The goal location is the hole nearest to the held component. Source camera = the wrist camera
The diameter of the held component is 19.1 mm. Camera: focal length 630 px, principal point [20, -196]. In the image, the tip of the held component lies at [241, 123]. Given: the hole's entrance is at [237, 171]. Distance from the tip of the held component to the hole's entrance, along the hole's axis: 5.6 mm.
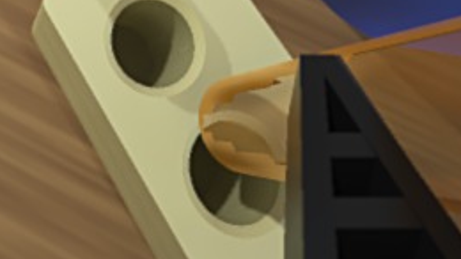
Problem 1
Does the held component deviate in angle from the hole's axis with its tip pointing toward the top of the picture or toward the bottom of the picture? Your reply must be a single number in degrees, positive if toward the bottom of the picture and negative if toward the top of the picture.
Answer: 0
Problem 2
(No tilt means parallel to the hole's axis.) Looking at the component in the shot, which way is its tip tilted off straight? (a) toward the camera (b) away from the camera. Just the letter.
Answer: b
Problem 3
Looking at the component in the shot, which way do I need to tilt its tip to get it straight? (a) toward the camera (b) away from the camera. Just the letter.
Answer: a
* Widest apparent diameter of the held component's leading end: 91 px
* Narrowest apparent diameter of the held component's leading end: 75 px
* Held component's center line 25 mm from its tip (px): [283, 122]
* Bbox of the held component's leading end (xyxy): [201, 81, 280, 168]
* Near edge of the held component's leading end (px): [201, 120]
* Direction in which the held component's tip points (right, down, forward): [0.00, 0.46, 0.89]
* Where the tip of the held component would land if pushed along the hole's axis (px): [232, 123]
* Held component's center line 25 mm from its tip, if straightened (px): [288, 122]
